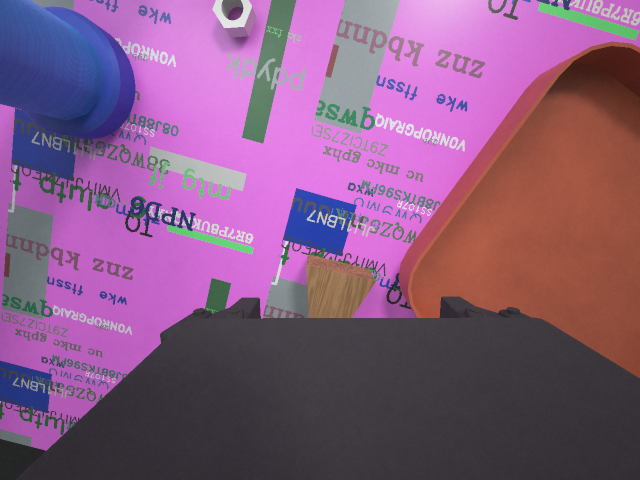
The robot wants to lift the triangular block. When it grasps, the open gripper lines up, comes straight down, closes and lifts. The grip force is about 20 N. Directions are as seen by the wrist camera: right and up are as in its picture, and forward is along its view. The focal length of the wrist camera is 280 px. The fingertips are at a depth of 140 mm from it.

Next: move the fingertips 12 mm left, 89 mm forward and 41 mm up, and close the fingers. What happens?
The fingers miss it, and close on air.
